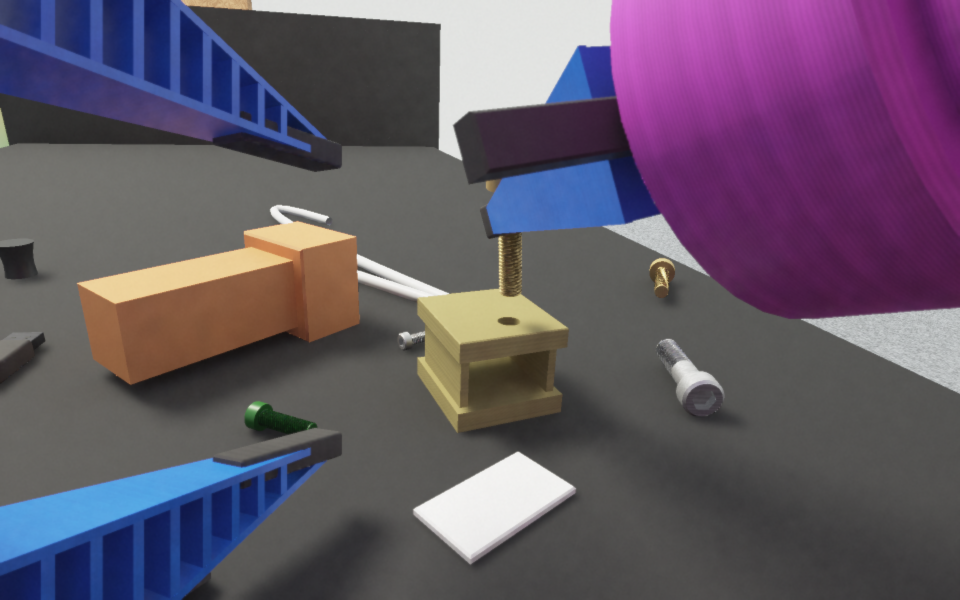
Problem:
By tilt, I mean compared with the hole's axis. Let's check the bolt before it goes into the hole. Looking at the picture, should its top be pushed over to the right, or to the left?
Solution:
Right
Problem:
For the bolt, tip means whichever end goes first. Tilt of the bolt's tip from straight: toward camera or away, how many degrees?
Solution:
Away, 7°
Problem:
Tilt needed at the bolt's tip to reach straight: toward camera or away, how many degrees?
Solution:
Toward, 7°
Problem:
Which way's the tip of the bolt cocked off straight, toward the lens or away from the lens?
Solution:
Away
